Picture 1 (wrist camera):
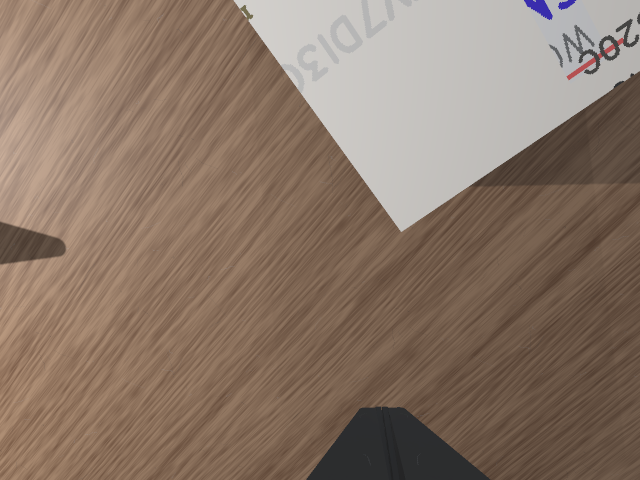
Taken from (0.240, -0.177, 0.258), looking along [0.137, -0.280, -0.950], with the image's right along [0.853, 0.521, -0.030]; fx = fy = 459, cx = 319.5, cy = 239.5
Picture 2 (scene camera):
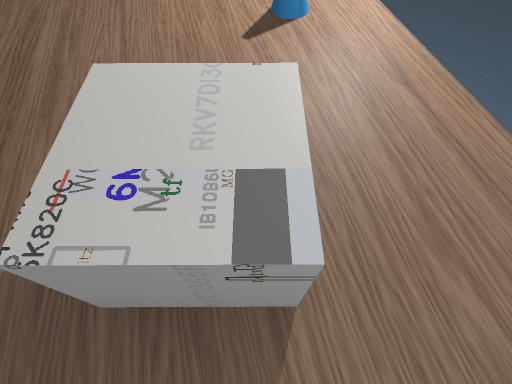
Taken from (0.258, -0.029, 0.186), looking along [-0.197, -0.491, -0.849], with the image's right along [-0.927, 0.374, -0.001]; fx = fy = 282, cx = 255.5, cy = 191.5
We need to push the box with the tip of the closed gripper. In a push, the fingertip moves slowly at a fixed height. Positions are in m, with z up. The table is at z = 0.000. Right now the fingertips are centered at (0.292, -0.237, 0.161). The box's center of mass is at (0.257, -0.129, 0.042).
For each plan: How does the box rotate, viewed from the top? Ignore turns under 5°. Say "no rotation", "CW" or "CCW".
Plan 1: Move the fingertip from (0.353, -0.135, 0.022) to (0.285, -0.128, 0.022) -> no rotation
